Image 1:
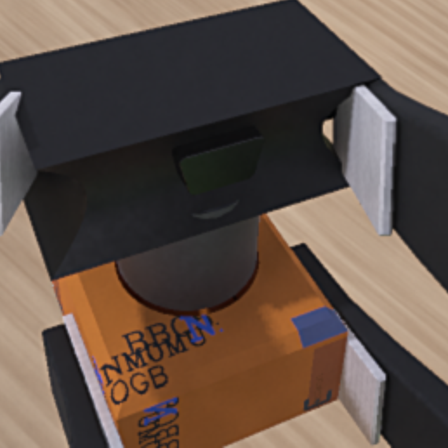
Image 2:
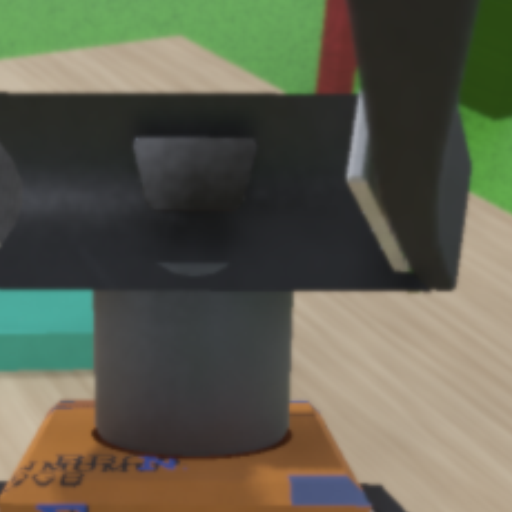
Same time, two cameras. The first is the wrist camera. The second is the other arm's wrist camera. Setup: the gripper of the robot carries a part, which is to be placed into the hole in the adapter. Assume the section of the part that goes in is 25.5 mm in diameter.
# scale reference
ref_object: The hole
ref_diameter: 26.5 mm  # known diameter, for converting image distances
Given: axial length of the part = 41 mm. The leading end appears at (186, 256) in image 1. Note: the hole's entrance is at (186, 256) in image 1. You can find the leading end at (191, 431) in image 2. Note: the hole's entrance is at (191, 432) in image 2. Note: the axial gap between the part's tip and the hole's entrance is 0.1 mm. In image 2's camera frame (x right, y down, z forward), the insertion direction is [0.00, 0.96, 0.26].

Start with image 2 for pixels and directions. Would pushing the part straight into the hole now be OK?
Yes. It's lined up and straight, so slide it straight in.
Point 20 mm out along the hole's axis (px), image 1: (186, 174)
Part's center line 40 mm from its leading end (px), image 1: (185, 76)
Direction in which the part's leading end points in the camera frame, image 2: [0.00, 0.96, 0.26]
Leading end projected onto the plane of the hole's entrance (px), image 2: (191, 432)
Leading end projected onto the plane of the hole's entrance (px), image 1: (186, 256)
